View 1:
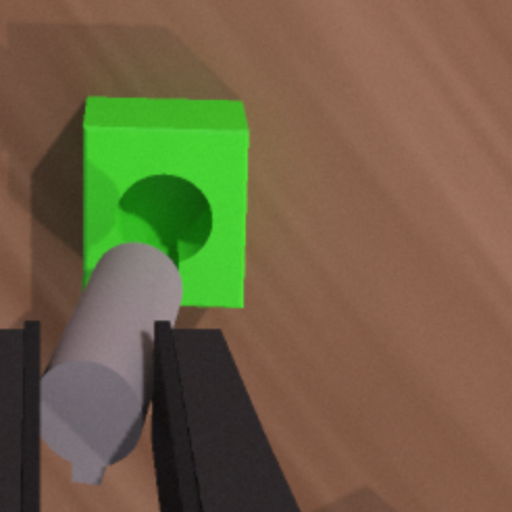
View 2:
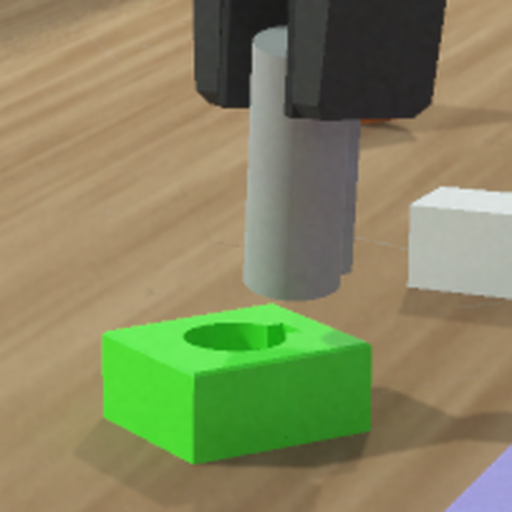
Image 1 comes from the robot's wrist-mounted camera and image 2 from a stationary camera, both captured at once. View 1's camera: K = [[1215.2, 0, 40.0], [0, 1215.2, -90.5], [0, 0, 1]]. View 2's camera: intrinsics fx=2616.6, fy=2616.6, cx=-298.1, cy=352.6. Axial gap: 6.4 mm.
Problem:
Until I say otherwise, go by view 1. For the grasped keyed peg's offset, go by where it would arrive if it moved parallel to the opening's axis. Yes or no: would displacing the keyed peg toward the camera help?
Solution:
Yes

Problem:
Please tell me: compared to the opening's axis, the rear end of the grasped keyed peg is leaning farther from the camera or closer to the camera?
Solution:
Closer

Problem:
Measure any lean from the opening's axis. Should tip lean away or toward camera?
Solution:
toward

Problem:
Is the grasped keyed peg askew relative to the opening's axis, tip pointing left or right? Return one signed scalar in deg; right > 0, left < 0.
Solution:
9

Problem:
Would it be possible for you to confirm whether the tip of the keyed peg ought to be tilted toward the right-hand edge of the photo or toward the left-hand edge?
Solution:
It ought to be tilted toward the left-hand edge.

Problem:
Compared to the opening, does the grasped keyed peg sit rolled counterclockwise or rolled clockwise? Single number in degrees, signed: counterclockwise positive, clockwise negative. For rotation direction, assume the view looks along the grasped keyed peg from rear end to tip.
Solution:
0
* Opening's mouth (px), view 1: (163, 219)
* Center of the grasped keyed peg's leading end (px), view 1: (137, 286)
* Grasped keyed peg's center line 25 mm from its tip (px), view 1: (93, 397)
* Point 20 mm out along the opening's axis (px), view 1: (166, 306)
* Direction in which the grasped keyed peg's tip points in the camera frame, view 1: [0.24, -0.13, 0.96]
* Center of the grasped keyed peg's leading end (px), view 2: (291, 280)
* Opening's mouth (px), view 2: (235, 336)
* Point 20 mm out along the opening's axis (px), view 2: (236, 162)
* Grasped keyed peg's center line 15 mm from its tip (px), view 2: (297, 155)
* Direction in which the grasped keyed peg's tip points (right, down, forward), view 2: [0.06, 0.89, 0.45]
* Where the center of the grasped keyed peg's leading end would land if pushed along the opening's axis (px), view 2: (290, 336)
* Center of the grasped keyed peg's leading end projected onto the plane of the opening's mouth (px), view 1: (137, 259)
